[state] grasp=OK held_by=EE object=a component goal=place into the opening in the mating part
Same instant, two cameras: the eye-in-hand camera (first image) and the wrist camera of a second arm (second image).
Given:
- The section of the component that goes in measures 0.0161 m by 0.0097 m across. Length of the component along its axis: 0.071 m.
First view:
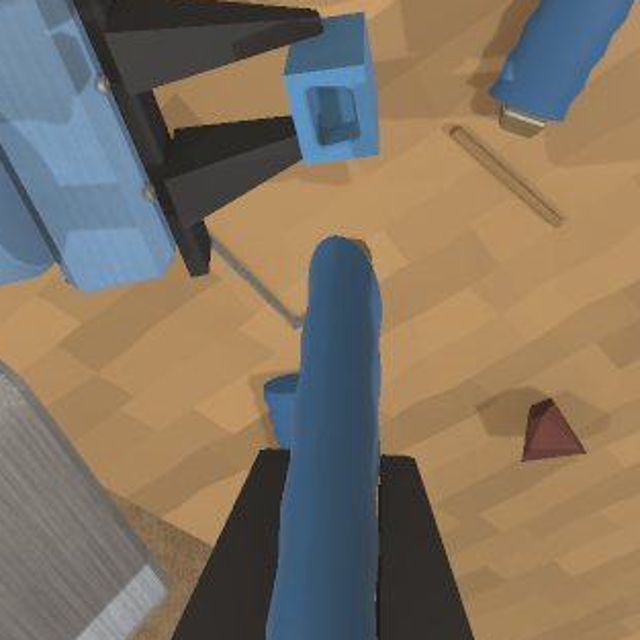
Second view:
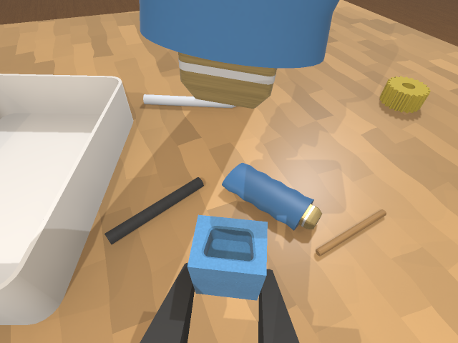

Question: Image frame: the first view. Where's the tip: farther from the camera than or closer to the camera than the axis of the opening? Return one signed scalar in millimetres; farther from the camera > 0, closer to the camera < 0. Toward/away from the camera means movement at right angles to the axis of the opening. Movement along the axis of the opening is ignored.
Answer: -3.0

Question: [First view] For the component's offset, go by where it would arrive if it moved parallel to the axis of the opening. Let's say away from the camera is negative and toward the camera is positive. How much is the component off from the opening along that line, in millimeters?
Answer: +3.0 mm

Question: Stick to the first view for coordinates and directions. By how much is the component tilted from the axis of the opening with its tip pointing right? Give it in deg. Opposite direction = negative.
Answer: 1

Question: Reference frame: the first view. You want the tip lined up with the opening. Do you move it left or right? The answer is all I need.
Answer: left

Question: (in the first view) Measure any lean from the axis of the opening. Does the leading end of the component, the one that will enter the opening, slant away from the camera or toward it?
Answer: toward
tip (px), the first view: (348, 260)
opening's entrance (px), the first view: (332, 116)
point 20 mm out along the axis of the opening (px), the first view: (329, 161)
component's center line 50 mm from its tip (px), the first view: (331, 529)
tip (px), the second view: (227, 92)
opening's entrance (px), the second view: (229, 243)
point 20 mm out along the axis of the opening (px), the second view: (230, 214)
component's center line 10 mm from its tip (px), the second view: (231, 41)
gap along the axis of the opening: 57.2 mm
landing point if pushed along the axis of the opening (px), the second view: (226, 227)
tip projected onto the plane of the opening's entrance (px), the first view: (353, 107)

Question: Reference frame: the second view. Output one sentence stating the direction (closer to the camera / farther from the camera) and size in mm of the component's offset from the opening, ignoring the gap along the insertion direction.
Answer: The component is 5.8 mm farther from the camera.
